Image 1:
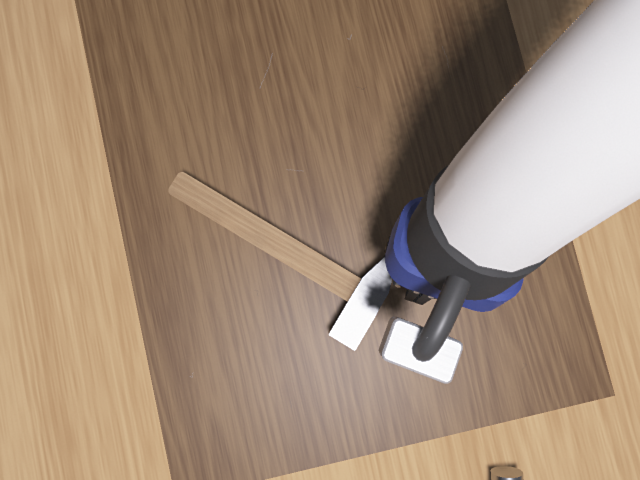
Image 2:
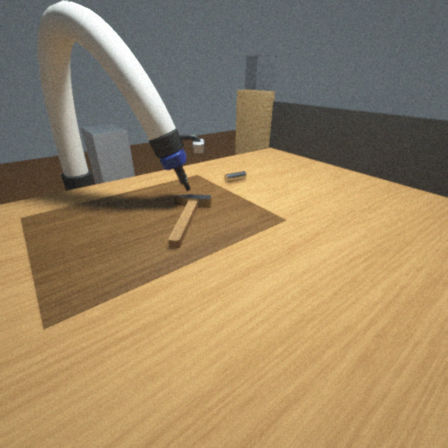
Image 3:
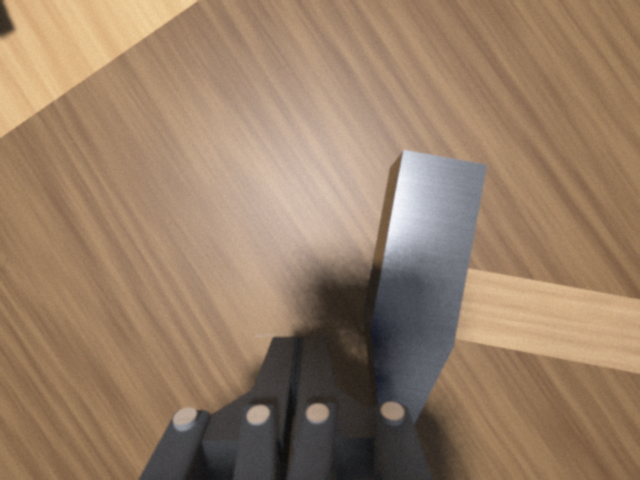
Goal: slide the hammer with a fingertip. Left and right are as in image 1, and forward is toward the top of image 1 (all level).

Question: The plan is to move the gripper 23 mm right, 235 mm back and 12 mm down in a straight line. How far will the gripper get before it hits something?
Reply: All the way
